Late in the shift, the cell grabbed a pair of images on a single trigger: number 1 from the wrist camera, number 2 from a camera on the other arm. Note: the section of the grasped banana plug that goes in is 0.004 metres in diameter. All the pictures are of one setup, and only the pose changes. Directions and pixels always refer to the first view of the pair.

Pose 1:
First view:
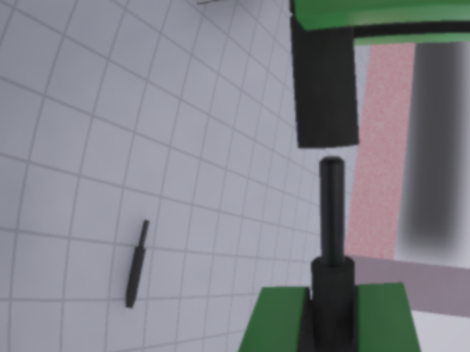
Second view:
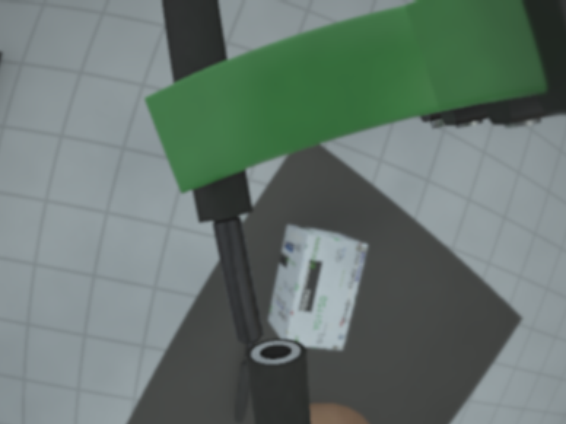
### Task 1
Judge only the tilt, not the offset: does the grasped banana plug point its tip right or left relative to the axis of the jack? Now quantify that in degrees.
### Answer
3° right
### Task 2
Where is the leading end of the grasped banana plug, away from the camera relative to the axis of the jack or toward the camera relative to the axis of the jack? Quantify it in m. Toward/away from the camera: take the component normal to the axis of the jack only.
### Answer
0.0034 m away
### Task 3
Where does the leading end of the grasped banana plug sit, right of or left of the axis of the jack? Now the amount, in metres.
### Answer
0.0004 m right
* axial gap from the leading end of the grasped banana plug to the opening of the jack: 0.0022 m

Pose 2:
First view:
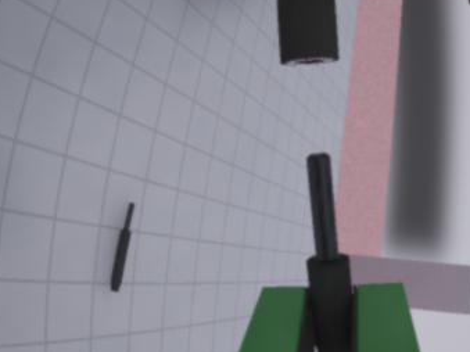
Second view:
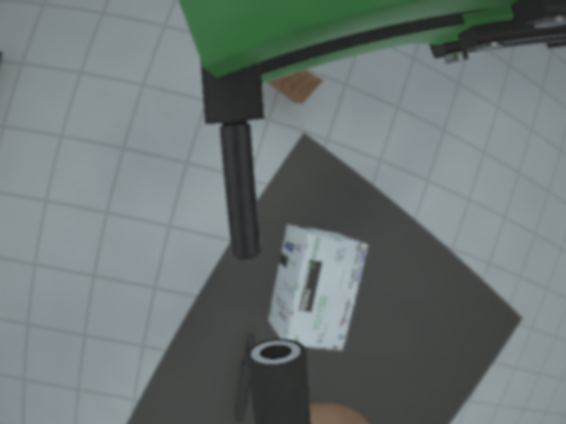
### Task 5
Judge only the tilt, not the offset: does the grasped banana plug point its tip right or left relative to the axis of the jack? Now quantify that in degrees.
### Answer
1° left
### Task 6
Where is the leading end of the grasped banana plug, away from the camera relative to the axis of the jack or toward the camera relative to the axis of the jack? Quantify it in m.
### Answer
0.0027 m away
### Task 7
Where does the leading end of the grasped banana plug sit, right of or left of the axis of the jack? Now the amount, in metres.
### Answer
0.0003 m right
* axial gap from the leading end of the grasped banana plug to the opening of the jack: 0.0145 m

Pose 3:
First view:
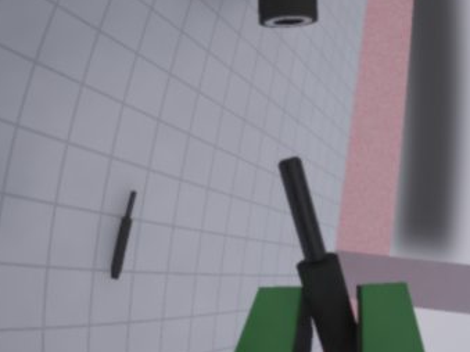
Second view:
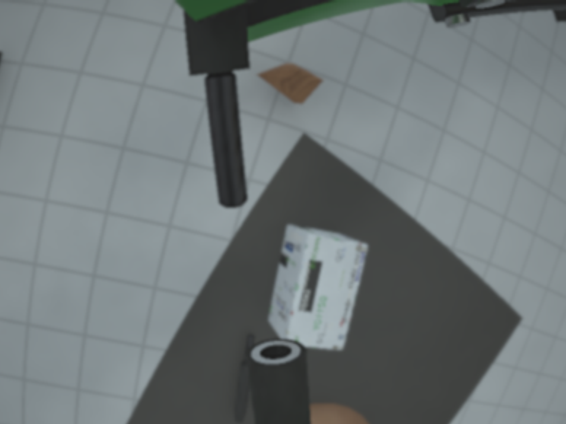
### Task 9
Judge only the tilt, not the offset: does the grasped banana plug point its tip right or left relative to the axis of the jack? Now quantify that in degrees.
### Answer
11° left
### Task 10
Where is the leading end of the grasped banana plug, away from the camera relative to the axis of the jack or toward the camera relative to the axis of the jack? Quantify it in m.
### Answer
0.0044 m away
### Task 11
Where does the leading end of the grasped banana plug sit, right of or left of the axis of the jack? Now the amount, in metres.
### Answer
0.0013 m left
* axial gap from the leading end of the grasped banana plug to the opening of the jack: 0.0213 m
